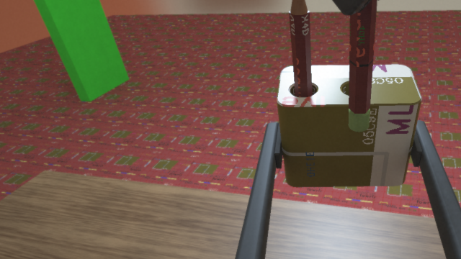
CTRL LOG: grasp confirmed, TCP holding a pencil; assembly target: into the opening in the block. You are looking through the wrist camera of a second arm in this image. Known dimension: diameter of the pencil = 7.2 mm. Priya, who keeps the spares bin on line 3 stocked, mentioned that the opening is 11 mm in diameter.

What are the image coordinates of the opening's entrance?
(355, 88)
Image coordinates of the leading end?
(358, 127)
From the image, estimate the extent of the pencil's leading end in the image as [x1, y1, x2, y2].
[351, 122, 366, 132]
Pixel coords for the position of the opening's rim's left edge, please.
(341, 87)
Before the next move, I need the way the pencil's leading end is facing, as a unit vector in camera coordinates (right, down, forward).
[0.05, 0.74, 0.67]
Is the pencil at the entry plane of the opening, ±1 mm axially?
Yes
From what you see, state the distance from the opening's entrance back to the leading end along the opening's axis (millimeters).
0 mm
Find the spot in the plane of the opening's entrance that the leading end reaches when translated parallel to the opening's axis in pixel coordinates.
(358, 127)
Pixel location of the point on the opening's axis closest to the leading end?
(355, 87)
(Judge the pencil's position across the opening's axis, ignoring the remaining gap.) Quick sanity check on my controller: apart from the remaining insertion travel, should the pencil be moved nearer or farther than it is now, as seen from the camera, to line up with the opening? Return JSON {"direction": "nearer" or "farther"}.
{"direction": "farther"}
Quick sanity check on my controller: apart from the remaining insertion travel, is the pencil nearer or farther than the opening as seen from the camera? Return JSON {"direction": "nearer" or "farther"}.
{"direction": "nearer"}
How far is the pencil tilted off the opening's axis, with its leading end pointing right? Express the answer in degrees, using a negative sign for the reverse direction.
1
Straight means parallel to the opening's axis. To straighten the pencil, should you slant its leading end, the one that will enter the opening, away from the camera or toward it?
toward
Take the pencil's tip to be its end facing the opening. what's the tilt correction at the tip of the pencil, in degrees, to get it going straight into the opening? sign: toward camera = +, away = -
+2°
